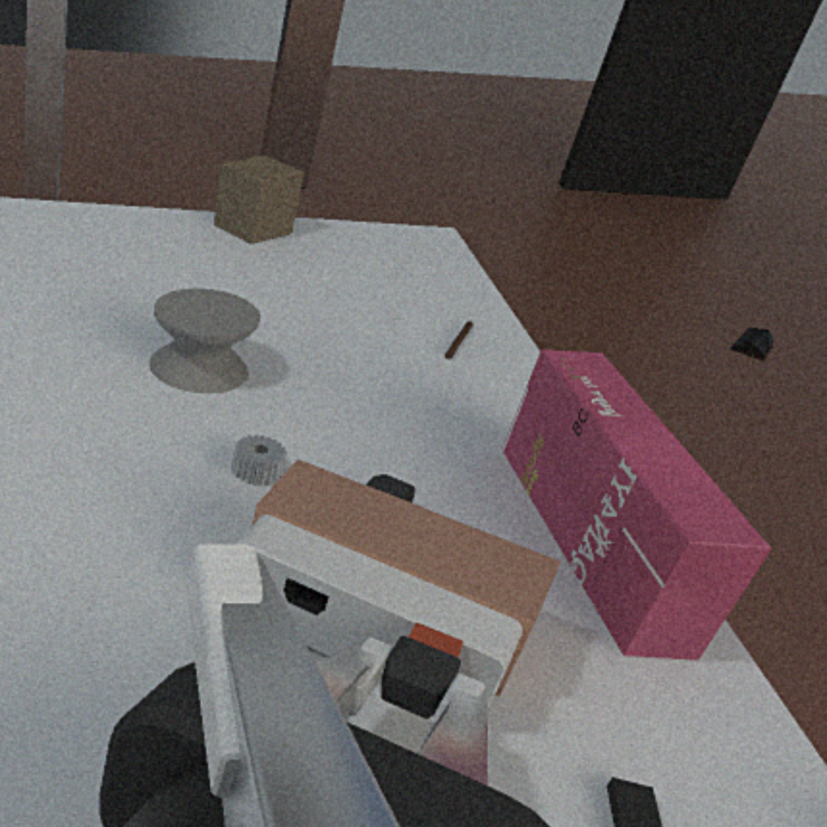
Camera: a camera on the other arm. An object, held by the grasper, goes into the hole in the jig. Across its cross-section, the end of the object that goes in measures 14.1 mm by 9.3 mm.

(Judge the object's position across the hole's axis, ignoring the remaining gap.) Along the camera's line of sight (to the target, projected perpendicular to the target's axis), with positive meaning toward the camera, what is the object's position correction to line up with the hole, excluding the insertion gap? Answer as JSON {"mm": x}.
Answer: {"mm": -13.1}
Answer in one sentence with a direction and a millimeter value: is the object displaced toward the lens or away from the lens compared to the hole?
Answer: It is displaced 13.1 mm toward the lens.
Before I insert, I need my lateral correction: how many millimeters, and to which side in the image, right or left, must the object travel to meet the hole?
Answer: 40.1 mm, left
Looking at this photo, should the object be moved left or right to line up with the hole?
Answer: It should be moved left.
